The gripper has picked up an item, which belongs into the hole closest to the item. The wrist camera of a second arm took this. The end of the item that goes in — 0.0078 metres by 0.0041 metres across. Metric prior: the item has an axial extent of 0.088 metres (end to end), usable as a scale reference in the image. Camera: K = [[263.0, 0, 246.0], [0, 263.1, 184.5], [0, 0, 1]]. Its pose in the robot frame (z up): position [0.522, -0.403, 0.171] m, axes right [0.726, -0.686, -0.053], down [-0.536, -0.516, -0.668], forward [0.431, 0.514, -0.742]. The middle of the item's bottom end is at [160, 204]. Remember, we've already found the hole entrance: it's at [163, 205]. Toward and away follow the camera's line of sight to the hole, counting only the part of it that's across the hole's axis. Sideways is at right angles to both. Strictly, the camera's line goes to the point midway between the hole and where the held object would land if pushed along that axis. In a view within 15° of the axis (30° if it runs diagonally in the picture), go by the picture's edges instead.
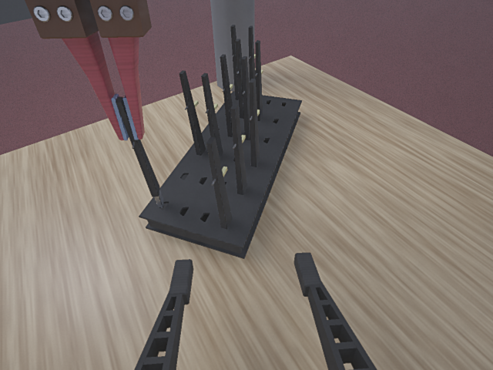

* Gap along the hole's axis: 0.4 mm
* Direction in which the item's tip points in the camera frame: [-0.01, 0.65, 0.76]
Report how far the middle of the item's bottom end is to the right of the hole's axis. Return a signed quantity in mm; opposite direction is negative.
-1.4
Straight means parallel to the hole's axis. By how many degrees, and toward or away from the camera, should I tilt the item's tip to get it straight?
3 degrees, toward the camera.
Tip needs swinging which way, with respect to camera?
Toward the camera.
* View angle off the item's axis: 40 degrees
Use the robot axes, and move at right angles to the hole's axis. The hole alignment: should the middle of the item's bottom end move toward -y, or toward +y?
-y
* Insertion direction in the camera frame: [0.05, 0.67, 0.74]
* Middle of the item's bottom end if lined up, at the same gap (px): [163, 205]
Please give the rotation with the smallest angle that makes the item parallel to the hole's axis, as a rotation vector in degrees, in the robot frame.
[-3, -2, 0]
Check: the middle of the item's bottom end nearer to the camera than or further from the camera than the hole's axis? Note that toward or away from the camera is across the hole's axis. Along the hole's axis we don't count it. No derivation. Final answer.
Further
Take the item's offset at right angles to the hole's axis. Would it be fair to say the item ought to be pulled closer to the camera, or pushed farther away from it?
pulled
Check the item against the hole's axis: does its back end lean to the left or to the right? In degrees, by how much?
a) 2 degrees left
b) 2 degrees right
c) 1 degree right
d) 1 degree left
b
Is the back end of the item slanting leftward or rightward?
It slants rightward.
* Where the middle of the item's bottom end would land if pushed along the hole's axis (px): [161, 204]
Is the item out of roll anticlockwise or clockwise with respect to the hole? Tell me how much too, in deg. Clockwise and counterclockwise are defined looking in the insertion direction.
Hard to tell from this view: somewhere between 13 degrees anticlockwise and 44 degrees anticlockwise. I'd look again from closer, or from another side.
